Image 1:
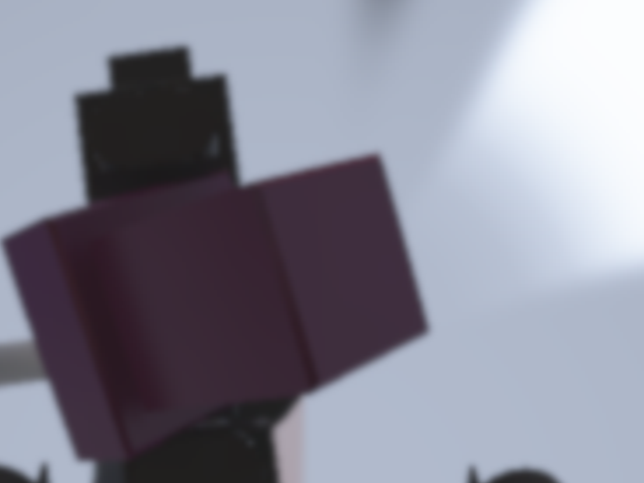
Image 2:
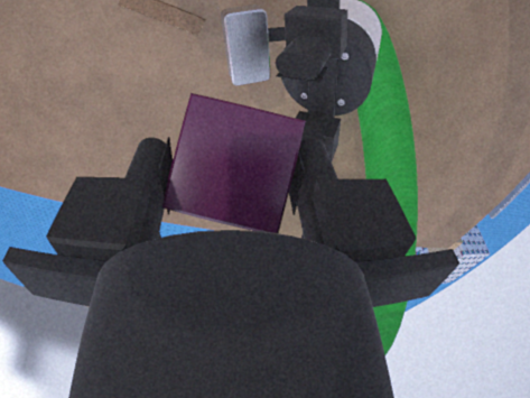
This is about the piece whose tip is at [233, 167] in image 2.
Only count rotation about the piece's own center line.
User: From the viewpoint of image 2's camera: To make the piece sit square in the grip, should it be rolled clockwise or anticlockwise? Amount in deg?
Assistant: 13.4° anticlockwise

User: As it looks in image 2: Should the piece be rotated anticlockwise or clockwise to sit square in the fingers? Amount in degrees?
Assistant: 13.4° anticlockwise

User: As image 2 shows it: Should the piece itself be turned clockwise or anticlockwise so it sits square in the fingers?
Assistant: anticlockwise
